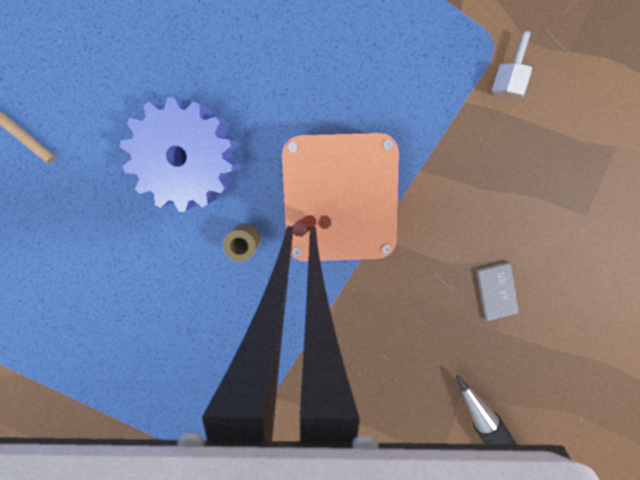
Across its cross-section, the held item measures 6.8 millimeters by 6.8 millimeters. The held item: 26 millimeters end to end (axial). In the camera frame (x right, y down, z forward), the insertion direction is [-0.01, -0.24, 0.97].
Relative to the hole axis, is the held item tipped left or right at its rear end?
Left

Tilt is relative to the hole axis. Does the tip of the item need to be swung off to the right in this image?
No.

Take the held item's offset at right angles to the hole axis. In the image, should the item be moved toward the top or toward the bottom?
Bottom
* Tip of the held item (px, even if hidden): (310, 221)
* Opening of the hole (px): (324, 222)
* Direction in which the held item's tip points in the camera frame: [0.17, -0.19, 0.97]
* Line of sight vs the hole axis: 11°

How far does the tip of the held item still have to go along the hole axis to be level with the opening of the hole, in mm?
Hard to tell from nearly end-on: probably 0 to 11 mm. A side view would help.
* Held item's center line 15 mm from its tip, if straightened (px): (309, 227)
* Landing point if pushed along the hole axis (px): (310, 219)
